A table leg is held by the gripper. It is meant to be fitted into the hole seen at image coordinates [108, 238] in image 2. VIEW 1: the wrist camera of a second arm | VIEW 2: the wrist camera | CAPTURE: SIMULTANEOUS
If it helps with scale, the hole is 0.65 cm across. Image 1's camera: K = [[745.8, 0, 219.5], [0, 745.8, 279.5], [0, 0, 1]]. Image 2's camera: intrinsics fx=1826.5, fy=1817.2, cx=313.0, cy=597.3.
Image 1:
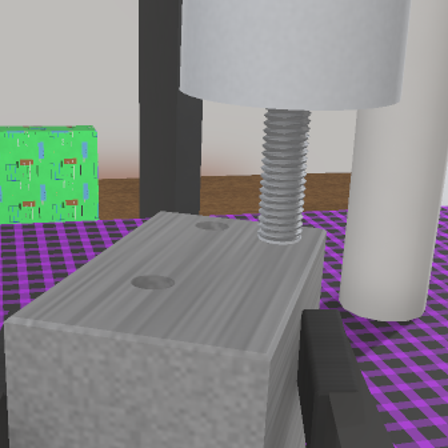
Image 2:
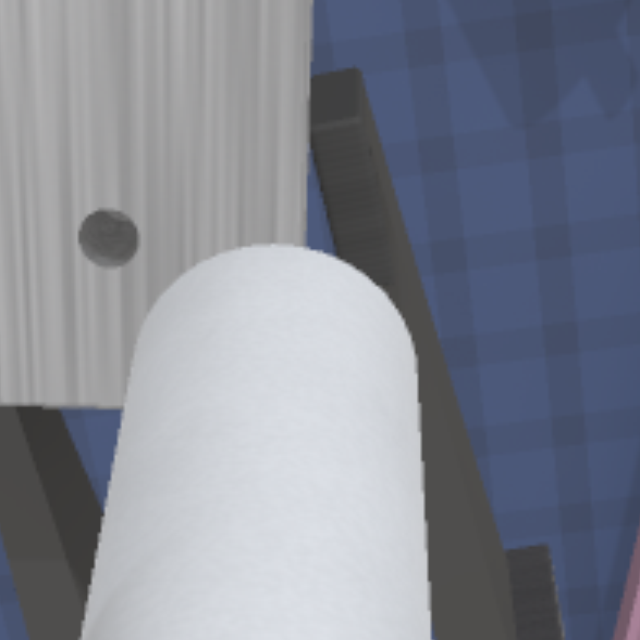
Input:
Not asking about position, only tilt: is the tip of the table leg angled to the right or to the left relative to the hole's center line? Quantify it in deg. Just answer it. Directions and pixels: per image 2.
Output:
0.7° left

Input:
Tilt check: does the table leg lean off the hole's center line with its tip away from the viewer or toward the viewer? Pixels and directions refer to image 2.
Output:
toward

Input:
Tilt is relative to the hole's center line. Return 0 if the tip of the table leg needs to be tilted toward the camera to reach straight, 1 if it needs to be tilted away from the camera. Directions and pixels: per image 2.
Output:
1

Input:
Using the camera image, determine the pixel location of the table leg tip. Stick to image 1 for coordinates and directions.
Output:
[279, 238]

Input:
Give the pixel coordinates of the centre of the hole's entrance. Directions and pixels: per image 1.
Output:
[152, 282]

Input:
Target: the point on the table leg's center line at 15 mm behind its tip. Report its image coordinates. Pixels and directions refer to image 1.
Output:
[286, 125]

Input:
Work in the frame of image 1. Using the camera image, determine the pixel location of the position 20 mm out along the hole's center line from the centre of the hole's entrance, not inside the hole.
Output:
[155, 145]

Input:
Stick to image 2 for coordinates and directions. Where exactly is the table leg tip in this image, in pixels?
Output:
[279, 306]

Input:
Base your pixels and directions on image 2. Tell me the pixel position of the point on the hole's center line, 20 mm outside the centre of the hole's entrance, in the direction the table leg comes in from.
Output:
[87, 295]

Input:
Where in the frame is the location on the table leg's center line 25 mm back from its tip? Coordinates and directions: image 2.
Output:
[273, 406]

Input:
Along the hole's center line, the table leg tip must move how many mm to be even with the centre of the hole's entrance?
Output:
10 mm

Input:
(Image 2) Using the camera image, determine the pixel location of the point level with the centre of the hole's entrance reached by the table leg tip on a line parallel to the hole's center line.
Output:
[281, 278]

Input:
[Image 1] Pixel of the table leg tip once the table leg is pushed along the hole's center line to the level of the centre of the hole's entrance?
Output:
[273, 307]
